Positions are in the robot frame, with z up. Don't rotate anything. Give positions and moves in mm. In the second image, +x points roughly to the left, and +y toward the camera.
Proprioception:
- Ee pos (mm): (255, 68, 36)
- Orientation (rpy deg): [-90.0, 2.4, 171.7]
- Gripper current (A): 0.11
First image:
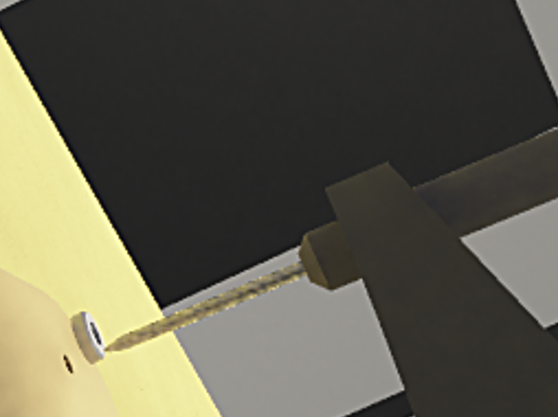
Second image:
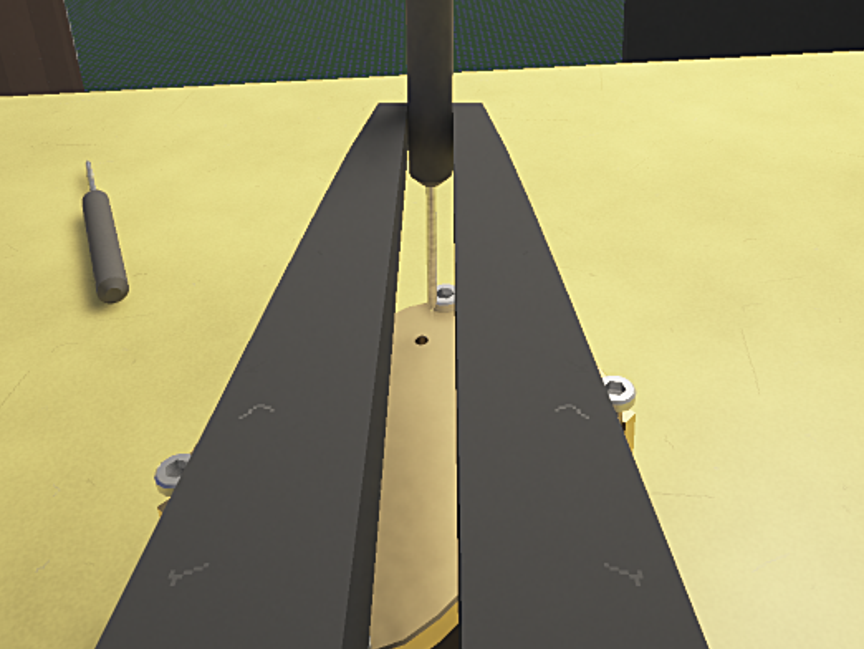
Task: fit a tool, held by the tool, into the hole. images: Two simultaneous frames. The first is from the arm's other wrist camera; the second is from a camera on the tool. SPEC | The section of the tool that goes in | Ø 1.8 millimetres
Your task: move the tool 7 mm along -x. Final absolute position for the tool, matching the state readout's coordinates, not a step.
(248, 68, 36)
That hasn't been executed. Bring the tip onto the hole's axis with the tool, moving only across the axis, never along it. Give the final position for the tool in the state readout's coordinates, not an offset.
(258, 71, 36)
